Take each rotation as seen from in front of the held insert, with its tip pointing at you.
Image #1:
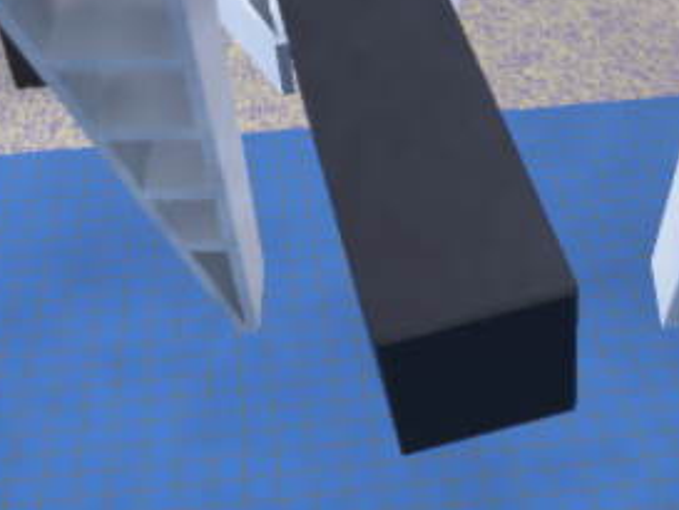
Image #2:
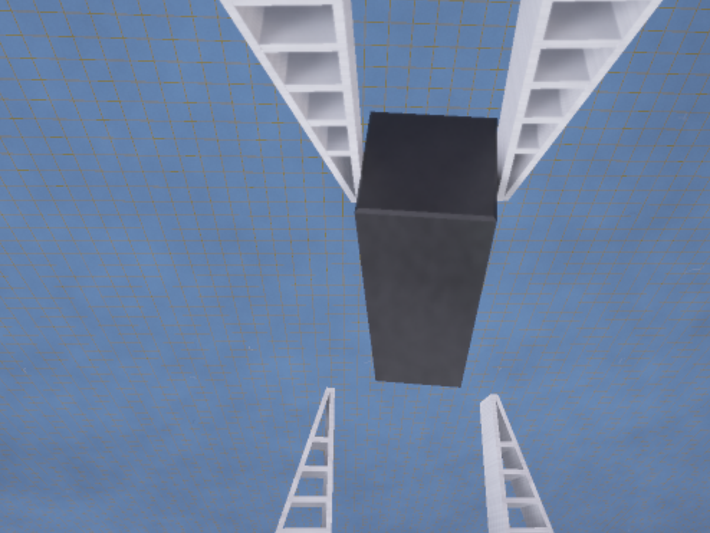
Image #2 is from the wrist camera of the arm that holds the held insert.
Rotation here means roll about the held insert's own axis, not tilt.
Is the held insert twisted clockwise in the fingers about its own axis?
No
